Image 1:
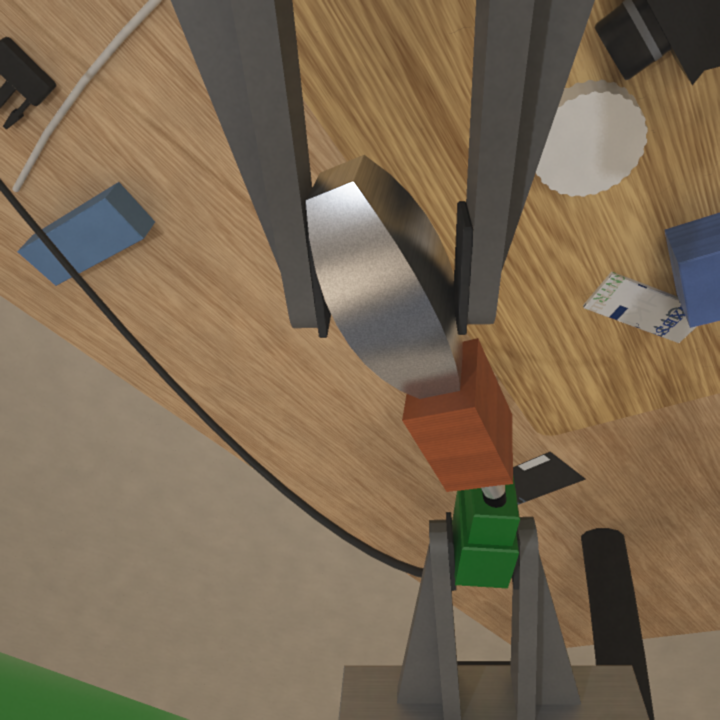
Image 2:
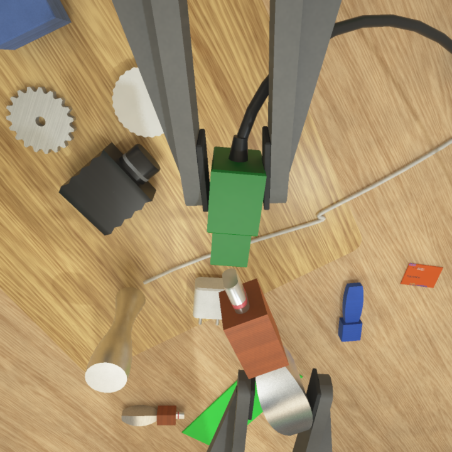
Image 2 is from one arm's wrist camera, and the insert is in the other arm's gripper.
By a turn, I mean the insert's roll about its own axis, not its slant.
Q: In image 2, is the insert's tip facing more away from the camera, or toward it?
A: toward
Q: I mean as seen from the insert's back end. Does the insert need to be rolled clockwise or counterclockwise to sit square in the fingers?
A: counterclockwise
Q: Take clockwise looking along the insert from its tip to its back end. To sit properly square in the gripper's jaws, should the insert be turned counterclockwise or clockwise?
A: clockwise
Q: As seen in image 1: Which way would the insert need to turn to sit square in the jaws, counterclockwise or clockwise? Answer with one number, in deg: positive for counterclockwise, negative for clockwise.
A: 8
